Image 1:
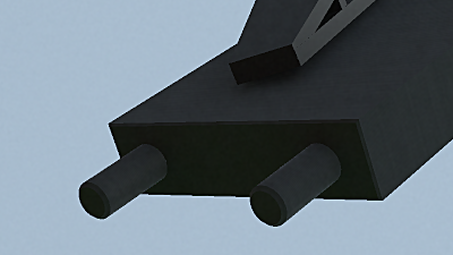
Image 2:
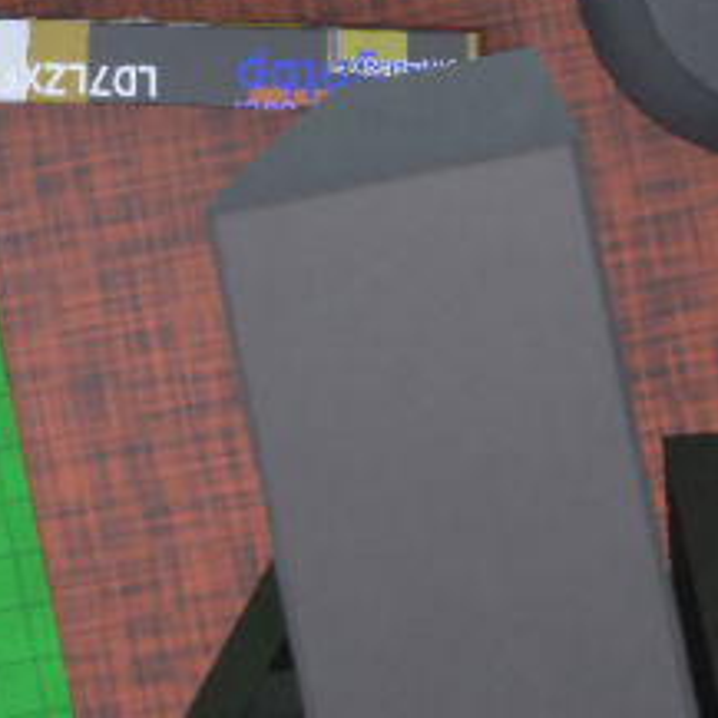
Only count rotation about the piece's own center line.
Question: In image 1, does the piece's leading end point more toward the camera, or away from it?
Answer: toward
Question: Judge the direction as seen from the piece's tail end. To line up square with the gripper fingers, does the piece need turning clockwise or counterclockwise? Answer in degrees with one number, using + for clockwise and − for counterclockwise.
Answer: 7
